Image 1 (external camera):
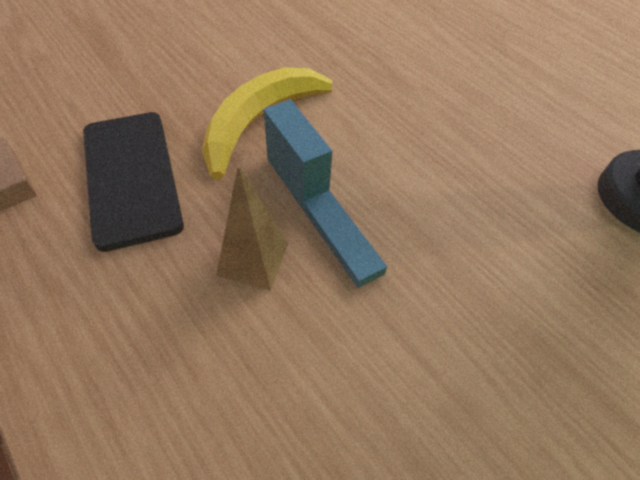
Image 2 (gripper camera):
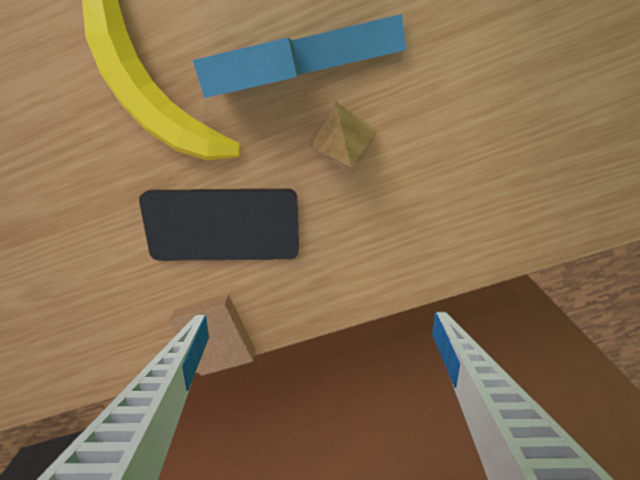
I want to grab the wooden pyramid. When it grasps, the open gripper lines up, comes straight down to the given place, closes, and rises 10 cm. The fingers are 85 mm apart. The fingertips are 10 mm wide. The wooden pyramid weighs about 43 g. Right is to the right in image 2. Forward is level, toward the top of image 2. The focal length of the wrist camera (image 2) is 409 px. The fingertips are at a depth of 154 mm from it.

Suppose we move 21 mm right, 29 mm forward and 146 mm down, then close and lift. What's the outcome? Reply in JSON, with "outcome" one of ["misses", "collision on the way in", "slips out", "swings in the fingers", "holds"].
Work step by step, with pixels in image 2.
Open fingertips: (287, 161) and (413, 159)
Their height above the table: 96 mm
Way in: clear.
The fingers overlap it by 10 mm from their tips.
Width at the pads: 6 mm
Once gripped, the pads press on it about 15° from head-on.
Weight: about 43 g
Center of mass: (343, 143), 0 mm horizontally from the middle of where it's gripped
The pads can hold that.
Answer: {"outcome": "holds"}

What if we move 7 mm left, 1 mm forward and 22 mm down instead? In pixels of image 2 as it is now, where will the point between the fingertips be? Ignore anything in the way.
(303, 293)

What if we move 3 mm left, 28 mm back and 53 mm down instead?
(313, 309)
